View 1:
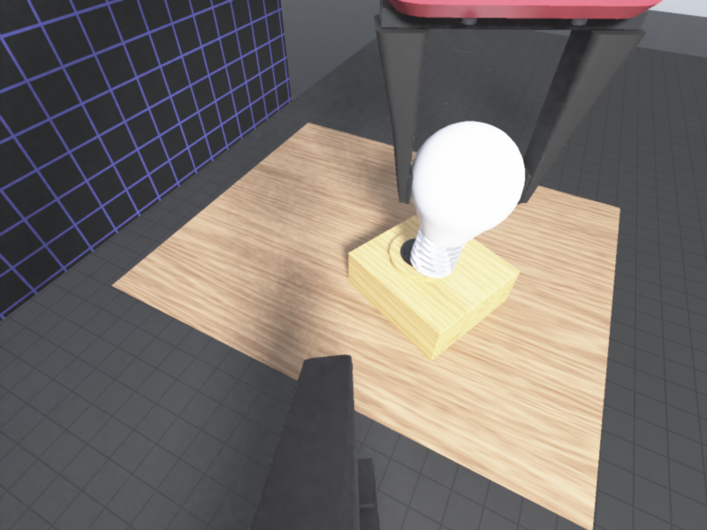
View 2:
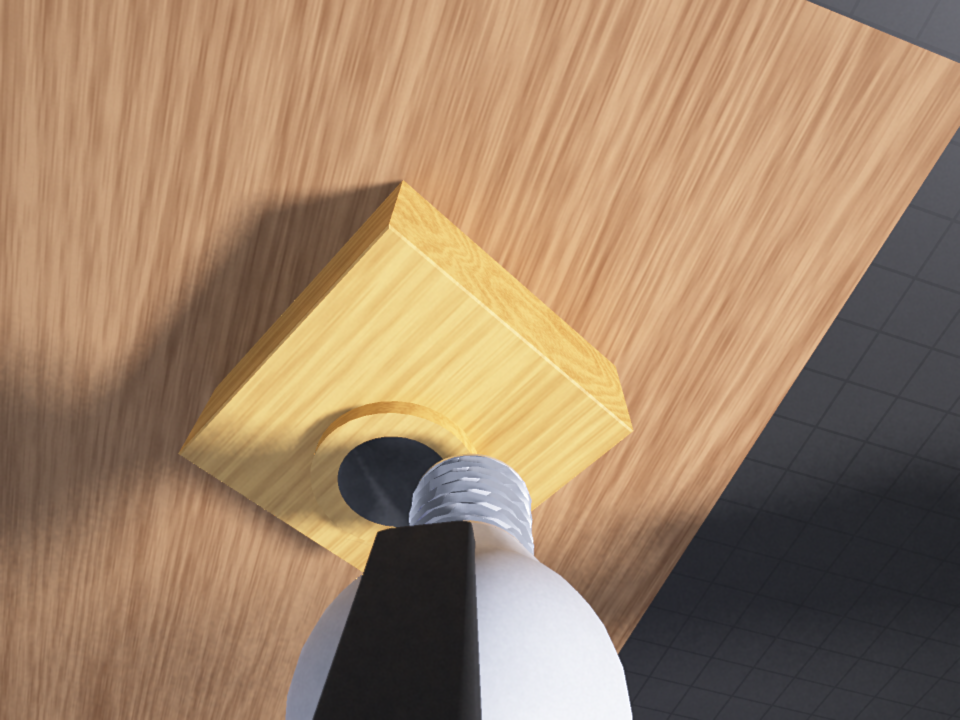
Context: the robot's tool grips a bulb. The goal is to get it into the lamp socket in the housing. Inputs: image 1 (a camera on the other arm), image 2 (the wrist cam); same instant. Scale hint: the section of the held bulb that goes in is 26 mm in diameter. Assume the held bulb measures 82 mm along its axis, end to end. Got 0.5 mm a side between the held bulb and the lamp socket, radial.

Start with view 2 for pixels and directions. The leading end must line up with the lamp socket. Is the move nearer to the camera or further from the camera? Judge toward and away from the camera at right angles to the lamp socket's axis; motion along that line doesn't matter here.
Further
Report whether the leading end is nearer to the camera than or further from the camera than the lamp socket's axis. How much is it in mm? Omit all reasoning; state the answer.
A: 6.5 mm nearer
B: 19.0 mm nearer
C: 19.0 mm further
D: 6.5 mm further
A
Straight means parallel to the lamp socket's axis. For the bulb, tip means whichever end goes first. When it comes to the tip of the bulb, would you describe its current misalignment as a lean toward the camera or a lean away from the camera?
Away
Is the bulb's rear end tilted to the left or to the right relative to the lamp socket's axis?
Left
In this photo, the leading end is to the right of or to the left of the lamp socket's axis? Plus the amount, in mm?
Right, 17.6 mm
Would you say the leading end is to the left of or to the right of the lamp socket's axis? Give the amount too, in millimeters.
Right, 17.6 mm
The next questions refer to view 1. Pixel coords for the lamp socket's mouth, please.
(421, 252)
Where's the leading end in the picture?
(431, 262)
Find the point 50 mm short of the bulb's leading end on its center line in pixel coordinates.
(459, 191)
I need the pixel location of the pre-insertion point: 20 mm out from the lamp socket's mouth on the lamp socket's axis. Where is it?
(426, 229)
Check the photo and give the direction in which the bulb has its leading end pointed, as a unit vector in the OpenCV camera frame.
[-0.13, 0.67, 0.74]
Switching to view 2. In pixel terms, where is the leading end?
(472, 501)
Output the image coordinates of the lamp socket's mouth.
(395, 483)
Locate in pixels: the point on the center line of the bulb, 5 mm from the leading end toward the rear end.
(471, 515)
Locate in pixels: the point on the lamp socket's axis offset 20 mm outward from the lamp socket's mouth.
(385, 543)
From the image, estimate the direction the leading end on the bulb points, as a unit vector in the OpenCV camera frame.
[0.03, -0.40, 0.92]
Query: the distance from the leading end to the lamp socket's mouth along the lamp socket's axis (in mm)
11.7 mm
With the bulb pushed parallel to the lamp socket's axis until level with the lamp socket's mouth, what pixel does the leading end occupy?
(472, 468)
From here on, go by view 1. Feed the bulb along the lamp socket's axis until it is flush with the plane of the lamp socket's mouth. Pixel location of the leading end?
(428, 275)
